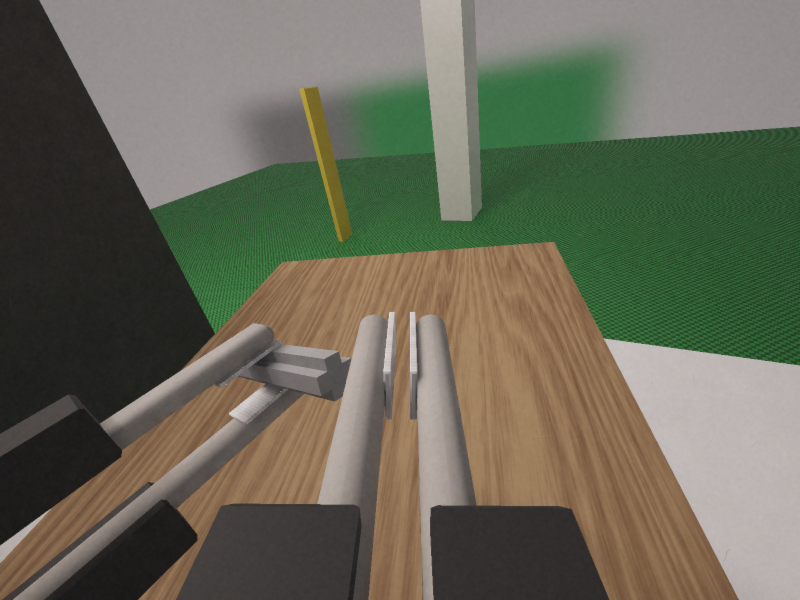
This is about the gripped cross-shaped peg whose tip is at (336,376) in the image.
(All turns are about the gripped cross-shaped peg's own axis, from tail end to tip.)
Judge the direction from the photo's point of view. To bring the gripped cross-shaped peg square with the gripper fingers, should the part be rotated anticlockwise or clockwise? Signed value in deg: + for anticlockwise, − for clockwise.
+14
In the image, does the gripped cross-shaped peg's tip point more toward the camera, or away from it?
Toward
